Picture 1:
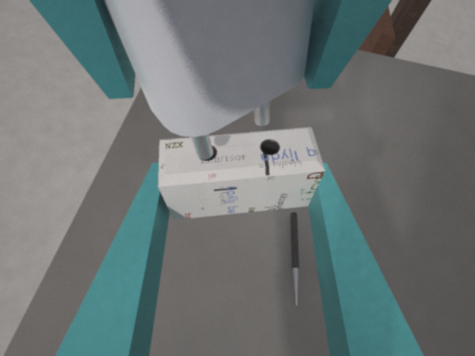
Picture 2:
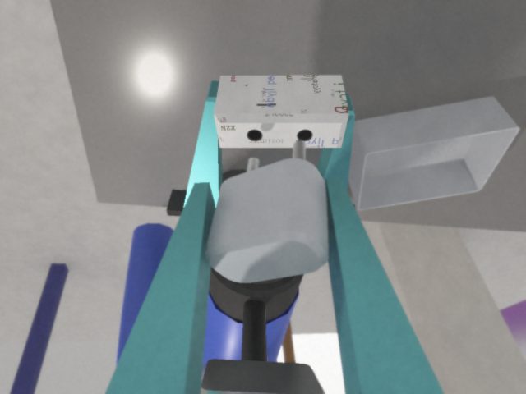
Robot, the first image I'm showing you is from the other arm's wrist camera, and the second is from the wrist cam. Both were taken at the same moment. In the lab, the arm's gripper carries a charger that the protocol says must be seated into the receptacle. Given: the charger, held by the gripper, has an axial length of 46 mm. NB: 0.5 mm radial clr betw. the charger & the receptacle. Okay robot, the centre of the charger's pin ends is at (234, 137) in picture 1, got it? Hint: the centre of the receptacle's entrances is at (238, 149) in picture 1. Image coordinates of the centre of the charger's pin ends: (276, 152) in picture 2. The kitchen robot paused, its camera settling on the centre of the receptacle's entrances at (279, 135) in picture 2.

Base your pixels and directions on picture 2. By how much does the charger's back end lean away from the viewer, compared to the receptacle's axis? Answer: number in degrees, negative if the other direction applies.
-3
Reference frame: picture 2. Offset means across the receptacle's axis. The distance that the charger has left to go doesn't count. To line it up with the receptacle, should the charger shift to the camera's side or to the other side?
the camera's side
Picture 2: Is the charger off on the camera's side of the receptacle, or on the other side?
the other side
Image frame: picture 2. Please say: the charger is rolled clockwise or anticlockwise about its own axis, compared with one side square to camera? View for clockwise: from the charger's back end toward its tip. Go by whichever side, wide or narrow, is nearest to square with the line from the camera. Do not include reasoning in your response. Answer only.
anticlockwise
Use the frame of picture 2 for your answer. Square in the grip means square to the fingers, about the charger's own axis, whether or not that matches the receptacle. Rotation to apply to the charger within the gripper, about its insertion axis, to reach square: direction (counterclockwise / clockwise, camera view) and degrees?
clockwise, 28°
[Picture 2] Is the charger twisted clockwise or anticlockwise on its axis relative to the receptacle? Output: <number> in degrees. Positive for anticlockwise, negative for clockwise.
29
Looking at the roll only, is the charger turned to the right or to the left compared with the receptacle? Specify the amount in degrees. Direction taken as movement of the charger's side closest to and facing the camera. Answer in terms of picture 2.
left, 29 degrees
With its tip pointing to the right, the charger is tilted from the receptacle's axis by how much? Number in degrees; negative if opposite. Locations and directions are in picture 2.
4
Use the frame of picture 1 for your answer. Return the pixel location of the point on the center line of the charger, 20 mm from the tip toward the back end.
(226, 75)
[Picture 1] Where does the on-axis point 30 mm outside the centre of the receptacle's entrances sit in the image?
(239, 64)
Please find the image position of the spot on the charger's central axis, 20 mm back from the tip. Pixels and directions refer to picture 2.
(271, 193)
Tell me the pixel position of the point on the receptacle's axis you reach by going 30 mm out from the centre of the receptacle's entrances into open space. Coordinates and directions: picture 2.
(280, 198)
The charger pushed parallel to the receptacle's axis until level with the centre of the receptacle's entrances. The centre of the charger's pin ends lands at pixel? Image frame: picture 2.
(276, 138)
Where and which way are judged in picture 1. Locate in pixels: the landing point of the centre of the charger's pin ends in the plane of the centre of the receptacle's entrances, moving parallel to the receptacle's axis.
(234, 154)
